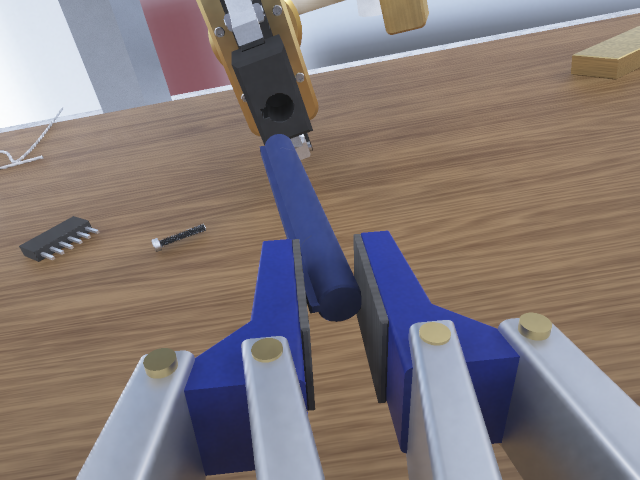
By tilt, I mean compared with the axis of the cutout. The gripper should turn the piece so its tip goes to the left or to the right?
So the tip goes to the right.

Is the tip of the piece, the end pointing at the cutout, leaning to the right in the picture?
No

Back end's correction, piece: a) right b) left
b

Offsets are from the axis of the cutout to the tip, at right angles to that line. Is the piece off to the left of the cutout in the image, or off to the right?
It's off to the left.

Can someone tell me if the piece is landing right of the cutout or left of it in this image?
It's landing left of it.

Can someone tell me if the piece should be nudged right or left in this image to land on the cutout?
It should be nudged right.

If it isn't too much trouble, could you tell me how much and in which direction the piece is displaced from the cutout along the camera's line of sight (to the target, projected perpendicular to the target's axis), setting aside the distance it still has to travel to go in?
4 mm away from the camera

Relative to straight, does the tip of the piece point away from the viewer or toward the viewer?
toward

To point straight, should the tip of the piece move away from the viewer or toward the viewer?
away

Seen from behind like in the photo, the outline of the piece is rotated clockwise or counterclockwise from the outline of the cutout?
clockwise
